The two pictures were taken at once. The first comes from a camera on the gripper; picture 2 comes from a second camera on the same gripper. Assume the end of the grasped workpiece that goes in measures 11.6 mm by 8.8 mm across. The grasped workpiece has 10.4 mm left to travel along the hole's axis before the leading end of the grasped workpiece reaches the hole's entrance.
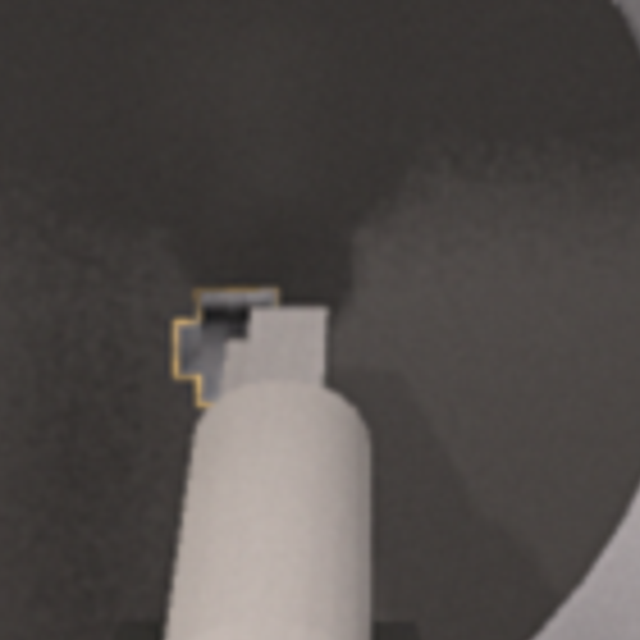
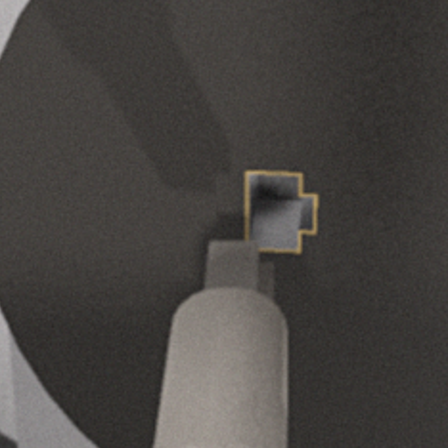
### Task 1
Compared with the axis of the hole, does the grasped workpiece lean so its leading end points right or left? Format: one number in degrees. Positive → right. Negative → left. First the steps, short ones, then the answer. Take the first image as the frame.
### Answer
Leading end at (289, 363)
30 mm back along its center line: (274, 578)
If it were straight, that would be at (302, 577)
The difference has a component of 28.5 px left
At about 13.19 px/mm, that's 28.5 / 13.19 = 2.2 mm
Its tail end leans asin(2.2 / 30) = 4° that way, so its leading end points right
So: 4
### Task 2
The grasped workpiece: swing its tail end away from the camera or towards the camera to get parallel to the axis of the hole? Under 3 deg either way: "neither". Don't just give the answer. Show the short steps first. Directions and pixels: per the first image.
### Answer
Leading end at (289, 363)
30 mm back along its center line: (274, 578)
If it were straight, that would be at (302, 577)
The difference has a component of 0.3 px towards the camera
At about 10.74 px/mm, that's 0.3 / 10.74 = 0.0 mm
Its tail end leans asin(0.0 / 30) = 0° that way
So: neither
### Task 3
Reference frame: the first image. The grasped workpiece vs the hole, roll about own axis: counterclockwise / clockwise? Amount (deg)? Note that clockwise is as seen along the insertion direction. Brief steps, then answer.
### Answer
Across its leading end, its midline runs from (240, 362) to (337, 363)
Matched to the hole, that would run from (240, 362) to (337, 363)
So it's rolled about 0°
So: 0 deg
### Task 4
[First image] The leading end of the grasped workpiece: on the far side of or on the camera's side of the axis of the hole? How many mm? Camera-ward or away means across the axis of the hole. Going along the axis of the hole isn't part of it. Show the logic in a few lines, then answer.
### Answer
The first image: leading end at (289, 363), hole at (238, 347)
The second image: leading end at (234, 276), hole at (273, 212)
Let g be the gap along the axis, d the offset away from the first image's camera, and s the offset to the right in the first image
s ≈ 4.7 mm
In the first image it looks 1.5 mm out along the axis: 0.53 g + 0.85 d - 0.02 s = 1.5
In the second image it looks 9.7 mm out along the axis: 0.49 g - 0.86 d + 0.14 s = 9.7
Solving: g = 10.4 mm, d = -4.6 mm
So: Camera's side, 4.6 mm
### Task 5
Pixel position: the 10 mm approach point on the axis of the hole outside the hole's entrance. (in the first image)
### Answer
(239, 406)
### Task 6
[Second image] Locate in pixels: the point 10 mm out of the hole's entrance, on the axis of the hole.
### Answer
(267, 247)
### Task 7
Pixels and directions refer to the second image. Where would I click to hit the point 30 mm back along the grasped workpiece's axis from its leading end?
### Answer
(224, 414)
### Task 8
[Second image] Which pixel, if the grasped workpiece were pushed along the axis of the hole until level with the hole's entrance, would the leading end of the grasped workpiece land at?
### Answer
(241, 238)
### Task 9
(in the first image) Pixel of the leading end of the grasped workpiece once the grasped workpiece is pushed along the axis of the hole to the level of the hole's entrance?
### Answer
(285, 303)
